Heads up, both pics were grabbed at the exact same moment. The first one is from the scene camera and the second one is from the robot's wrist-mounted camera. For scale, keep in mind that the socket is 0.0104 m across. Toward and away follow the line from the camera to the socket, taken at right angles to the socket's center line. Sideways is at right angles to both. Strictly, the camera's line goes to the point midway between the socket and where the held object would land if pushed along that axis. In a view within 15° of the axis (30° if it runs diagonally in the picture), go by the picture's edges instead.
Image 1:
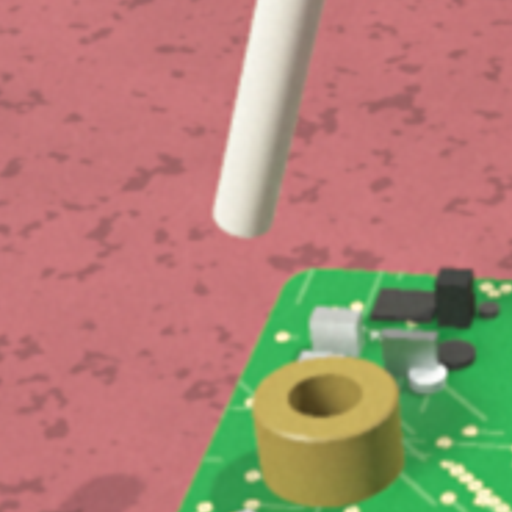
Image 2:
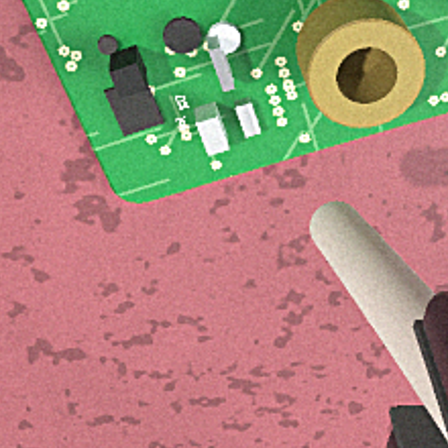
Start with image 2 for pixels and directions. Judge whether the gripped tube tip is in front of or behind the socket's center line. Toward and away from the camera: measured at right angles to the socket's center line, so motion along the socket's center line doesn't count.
Behind

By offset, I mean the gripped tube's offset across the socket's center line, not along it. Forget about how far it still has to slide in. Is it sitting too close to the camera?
No

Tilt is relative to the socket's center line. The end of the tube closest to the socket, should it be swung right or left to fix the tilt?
It should be swung right.

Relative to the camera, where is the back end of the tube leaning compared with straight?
Toward the camera

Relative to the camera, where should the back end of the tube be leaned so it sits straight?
Away from the camera
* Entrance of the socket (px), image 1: (325, 395)
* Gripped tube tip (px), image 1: (243, 216)
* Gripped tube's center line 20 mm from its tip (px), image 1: (268, 106)
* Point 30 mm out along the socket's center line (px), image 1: (302, 207)
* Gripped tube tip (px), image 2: (335, 226)
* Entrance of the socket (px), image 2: (367, 75)
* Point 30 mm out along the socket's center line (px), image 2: (413, 173)
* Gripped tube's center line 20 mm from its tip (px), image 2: (368, 267)
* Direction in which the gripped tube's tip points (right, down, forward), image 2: [-0.01, -0.33, 0.94]
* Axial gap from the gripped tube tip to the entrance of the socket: 20 mm
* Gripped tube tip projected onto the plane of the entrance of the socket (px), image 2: (314, 157)
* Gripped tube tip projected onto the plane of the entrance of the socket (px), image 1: (260, 339)

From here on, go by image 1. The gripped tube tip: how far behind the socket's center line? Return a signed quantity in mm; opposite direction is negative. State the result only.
16

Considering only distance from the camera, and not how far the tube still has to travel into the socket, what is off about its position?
It is too far from the camera
